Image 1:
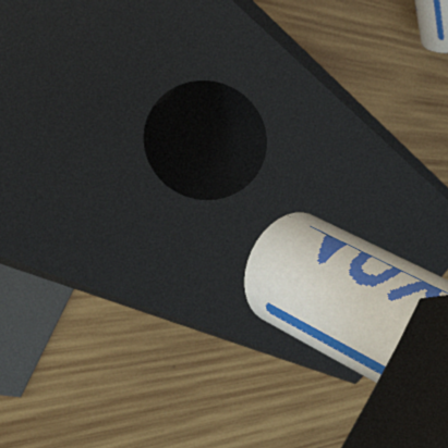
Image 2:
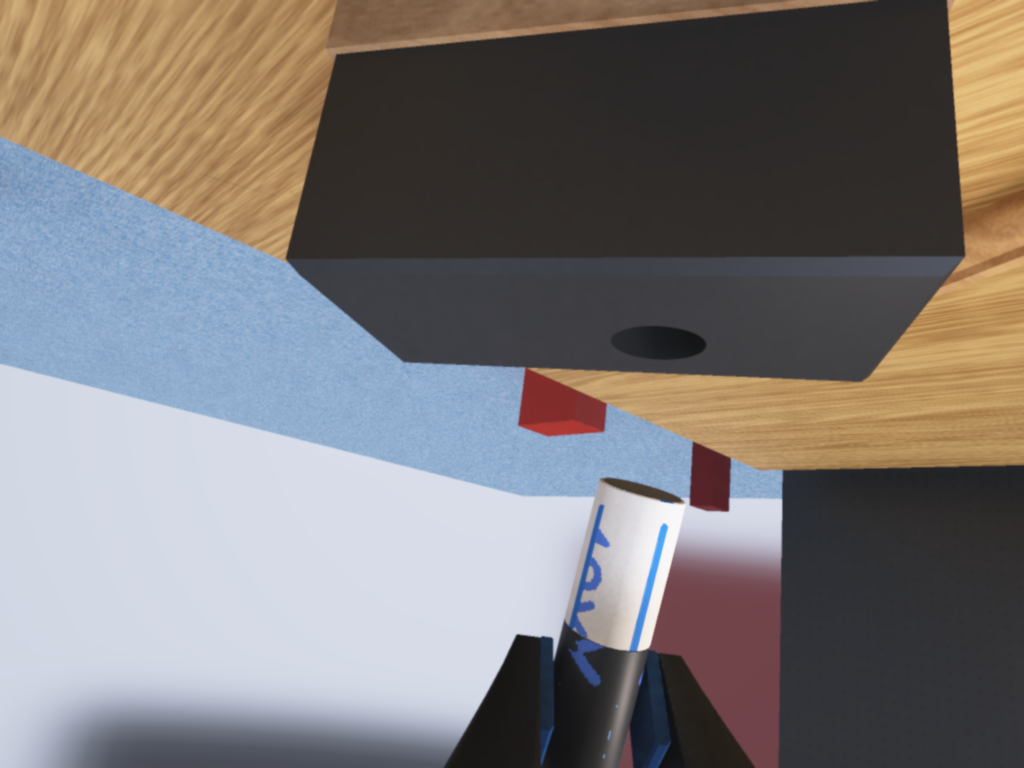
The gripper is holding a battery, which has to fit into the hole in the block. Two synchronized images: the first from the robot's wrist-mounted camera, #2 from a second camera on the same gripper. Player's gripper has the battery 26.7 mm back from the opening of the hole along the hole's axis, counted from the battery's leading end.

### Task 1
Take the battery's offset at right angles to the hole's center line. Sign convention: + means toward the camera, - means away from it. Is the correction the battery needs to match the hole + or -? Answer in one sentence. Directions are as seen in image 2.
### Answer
The correction is -.
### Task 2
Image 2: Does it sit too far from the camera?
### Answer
No.
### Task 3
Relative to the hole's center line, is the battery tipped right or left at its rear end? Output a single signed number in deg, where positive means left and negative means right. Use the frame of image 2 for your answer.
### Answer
9.8
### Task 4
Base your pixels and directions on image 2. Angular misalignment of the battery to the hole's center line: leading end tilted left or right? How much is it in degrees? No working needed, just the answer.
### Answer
Right, 9.8 deg
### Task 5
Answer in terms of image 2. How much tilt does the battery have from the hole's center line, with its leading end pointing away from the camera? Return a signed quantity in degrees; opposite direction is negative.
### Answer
-15.7
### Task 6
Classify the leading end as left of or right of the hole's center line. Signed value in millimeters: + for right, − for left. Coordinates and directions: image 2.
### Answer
-0.9
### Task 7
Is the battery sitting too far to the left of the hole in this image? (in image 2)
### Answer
Yes
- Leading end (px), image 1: (289, 268)
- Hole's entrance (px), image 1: (209, 144)
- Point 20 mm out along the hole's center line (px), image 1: (276, 216)
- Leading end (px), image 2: (642, 488)
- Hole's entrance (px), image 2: (657, 343)
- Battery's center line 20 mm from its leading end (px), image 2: (612, 606)
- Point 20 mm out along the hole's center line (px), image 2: (650, 453)
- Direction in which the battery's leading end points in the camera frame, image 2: [0.24, -0.97, -0.02]
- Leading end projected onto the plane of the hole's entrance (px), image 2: (653, 336)
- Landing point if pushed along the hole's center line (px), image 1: (198, 166)
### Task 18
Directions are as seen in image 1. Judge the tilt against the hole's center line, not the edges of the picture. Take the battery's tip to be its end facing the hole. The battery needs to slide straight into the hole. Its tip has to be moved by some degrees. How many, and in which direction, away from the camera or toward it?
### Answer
6.7 degrees, away from the camera.
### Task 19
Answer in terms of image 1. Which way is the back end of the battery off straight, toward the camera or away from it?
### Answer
Away from the camera, by 6.7°.
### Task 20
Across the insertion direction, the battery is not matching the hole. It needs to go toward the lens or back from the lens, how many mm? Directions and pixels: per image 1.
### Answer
Toward the lens, 1.6 mm.
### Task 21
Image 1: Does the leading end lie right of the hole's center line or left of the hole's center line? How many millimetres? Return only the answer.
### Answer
Left, 3.2 mm
